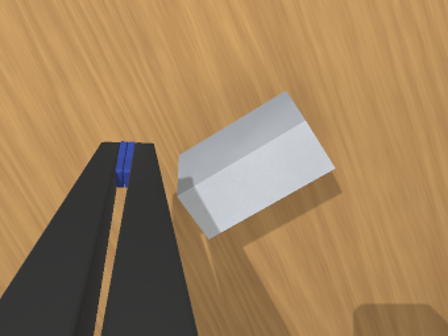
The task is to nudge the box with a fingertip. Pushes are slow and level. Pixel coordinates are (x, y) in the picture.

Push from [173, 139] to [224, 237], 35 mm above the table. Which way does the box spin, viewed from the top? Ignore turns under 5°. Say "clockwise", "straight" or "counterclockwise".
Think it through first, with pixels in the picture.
In the picture, it goes mostly down.
The center of mass is at [249, 161]. Projected to the push's height, it's at [252, 172].
The push's line passes left of the center of mass.
Pushing down, left of the center of mass, turns it counterclockwise.
Answer: counterclockwise
